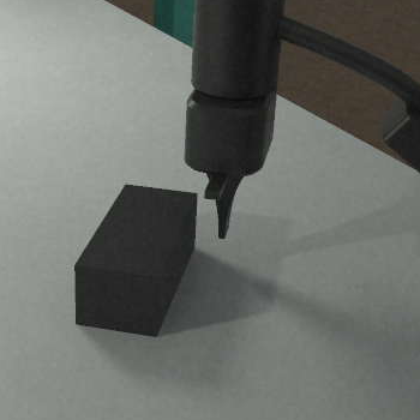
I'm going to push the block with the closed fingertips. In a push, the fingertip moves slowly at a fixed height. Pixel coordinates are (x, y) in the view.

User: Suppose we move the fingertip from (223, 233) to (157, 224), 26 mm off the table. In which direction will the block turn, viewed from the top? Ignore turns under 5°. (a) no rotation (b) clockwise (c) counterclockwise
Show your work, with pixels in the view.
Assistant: In the view, it goes mostly left.
The center of mass is at (139, 255). Projected to the push's height, it's at (140, 250).
The push's line passes above the center of mass.
Pushing left, above the center of mass, turns it counterclockwise.
Answer: c
